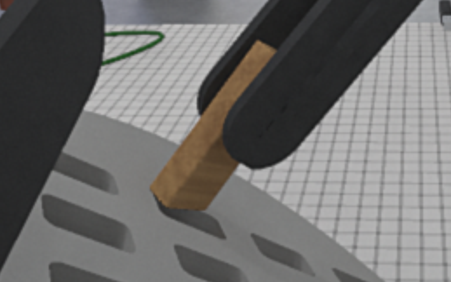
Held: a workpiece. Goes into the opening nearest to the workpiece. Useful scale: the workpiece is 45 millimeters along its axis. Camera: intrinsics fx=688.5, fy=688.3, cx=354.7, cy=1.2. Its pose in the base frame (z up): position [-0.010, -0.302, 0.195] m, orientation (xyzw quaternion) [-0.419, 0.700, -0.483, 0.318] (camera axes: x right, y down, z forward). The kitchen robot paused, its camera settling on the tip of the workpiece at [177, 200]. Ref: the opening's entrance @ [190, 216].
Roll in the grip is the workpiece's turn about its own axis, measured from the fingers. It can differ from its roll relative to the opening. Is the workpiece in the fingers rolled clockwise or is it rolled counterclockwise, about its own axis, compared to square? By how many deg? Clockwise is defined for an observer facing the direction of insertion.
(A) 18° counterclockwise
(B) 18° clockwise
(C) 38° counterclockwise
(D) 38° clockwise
A
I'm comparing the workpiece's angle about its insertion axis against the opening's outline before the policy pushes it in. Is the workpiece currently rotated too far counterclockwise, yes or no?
Yes.
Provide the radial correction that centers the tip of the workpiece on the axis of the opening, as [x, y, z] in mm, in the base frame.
[-5.4, -1.9, -1.8]
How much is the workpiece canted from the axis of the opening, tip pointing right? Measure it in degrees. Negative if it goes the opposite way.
-1
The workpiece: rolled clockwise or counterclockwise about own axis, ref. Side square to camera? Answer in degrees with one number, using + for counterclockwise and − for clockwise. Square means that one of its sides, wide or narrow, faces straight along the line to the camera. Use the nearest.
-31
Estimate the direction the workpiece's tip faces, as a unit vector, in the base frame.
[0.01, 0.69, -0.72]
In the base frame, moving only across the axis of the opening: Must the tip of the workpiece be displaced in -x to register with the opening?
yes
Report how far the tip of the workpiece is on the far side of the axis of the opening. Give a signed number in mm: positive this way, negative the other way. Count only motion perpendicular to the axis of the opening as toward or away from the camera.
3
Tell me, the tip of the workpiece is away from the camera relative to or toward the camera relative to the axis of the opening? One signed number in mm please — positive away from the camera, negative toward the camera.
3
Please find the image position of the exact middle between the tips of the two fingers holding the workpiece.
[225, 144]
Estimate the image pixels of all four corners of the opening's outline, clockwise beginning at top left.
[151, 189], [216, 217], [228, 242], [160, 214]
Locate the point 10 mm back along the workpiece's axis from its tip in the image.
[201, 167]
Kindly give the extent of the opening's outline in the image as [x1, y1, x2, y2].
[151, 189, 228, 242]
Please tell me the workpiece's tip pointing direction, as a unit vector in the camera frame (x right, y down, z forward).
[-0.59, 0.81, -0.03]
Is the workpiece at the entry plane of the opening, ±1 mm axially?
yes
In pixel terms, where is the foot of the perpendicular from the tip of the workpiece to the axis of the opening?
[191, 215]
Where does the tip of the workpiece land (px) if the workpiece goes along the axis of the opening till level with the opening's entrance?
[176, 201]
